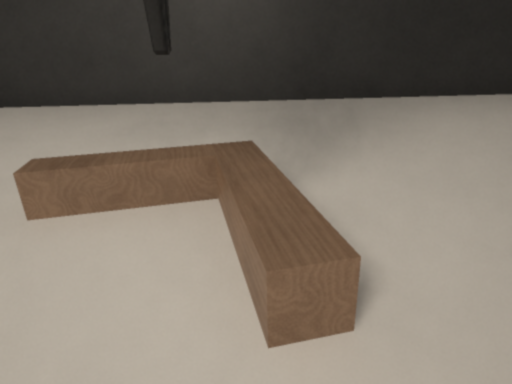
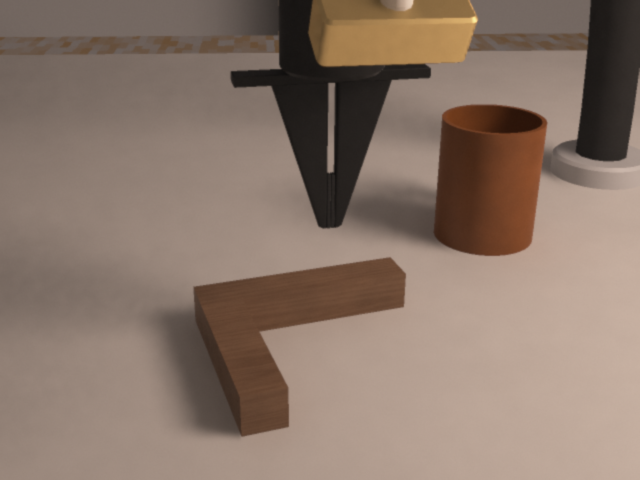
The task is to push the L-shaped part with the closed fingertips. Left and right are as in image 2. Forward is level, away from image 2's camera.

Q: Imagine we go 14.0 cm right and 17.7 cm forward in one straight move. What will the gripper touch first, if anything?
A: The mug
